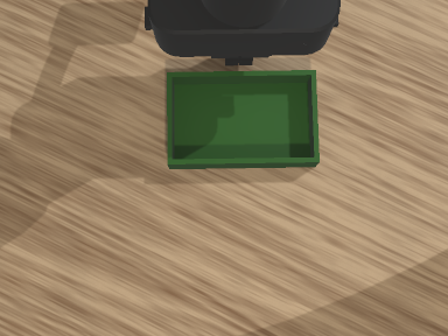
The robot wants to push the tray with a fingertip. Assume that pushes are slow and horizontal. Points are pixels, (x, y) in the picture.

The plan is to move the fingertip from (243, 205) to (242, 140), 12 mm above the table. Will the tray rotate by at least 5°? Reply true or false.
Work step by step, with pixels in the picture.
In the picture, it goes mostly up.
The center of mass is at (241, 121).
The push's line passes through the center of mass.
Pushing up, through the center of mass, slides it with almost no turn.
Answer: false
